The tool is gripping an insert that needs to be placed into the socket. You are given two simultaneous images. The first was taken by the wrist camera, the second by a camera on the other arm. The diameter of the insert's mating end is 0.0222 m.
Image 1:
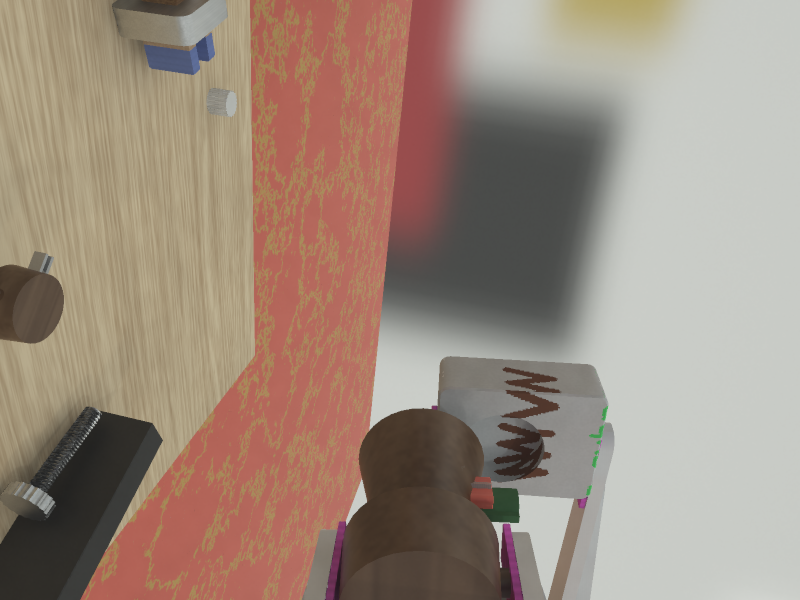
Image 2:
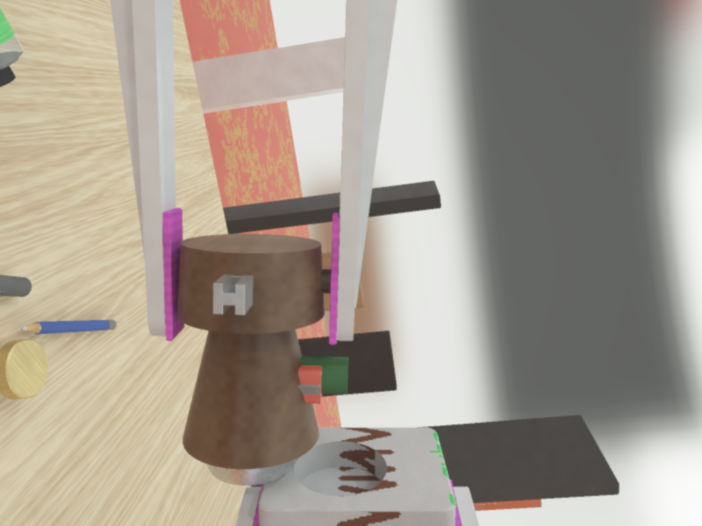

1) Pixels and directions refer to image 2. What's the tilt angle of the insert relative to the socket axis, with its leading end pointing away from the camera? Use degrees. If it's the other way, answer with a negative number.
-3.2

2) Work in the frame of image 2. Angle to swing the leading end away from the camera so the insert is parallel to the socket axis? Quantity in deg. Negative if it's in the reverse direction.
3.2

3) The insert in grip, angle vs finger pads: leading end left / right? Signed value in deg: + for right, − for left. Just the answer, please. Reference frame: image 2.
0.0

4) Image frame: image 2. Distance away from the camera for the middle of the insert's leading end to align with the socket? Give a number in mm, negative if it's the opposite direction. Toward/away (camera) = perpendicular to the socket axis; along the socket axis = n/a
-3

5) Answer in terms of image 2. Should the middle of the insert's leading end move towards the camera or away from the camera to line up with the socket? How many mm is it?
3 mm towards

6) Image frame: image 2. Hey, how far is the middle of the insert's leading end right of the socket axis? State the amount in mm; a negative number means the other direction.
-22

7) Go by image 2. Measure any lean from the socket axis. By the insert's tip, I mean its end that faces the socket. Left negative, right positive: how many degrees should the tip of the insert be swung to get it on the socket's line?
2.6°

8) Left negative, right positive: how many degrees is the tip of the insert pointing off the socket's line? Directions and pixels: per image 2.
-2.6°

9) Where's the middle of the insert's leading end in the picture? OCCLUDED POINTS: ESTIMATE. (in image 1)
(421, 444)

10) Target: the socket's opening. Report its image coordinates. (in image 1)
(501, 449)

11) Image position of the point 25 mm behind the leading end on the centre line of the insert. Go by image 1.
(420, 506)

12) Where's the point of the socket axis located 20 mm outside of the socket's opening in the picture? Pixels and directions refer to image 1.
(507, 501)

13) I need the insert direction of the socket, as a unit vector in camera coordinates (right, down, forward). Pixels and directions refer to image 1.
[0.07, -0.44, 0.89]

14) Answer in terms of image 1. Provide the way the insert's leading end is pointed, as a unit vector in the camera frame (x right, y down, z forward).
[0.03, -0.39, 0.92]

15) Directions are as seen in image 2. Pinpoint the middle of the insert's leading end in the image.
(252, 461)

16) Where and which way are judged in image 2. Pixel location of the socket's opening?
(340, 466)

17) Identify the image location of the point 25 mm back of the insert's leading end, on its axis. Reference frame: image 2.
(252, 367)

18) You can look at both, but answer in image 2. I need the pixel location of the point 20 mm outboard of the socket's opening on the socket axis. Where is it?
(339, 393)

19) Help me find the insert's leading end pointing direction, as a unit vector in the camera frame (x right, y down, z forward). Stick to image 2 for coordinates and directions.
[-0.03, 0.98, 0.17]

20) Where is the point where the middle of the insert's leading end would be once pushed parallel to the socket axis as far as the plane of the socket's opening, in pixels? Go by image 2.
(252, 465)

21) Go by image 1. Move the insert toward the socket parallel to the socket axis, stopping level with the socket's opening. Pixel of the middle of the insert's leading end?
(421, 442)

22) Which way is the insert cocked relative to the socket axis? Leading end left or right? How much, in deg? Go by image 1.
2.4 degrees left
